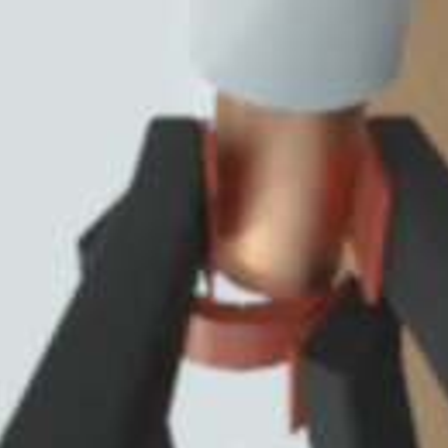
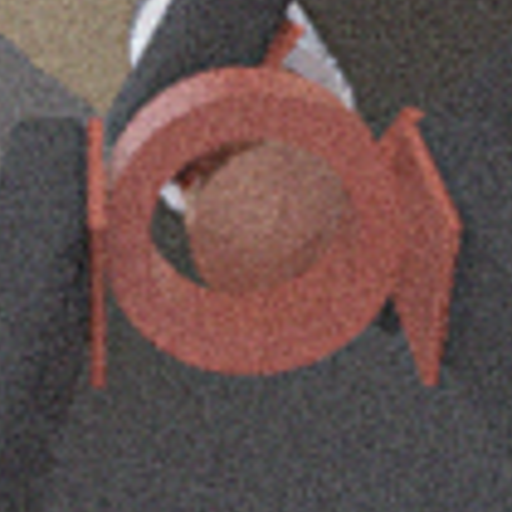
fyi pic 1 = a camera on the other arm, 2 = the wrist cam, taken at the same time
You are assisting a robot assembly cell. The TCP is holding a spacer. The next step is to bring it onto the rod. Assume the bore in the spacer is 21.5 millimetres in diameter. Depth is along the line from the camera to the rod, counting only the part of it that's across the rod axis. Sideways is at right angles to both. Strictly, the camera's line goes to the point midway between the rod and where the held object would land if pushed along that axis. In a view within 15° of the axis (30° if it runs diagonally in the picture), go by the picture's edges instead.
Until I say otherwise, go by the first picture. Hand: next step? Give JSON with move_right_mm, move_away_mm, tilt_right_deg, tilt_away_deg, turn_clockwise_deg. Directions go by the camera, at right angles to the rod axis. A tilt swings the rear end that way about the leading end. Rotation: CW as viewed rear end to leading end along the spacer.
{"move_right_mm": 5.9, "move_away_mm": 0.8, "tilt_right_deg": 0, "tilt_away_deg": 0, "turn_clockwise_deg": 0}
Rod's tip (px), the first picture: [276, 253]
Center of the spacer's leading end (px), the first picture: [237, 254]
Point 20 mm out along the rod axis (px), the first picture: [268, 343]
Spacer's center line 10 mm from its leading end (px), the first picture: [234, 300]
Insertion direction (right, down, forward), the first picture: [0.00, -0.80, -0.60]
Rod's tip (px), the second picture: [286, 232]
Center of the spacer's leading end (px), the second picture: [243, 203]
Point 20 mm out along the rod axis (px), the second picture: [314, 310]
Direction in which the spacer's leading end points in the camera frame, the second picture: [0.01, -0.35, 0.94]
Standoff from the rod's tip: 0.2 mm
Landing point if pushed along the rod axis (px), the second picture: [243, 203]
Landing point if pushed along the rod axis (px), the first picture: [237, 253]
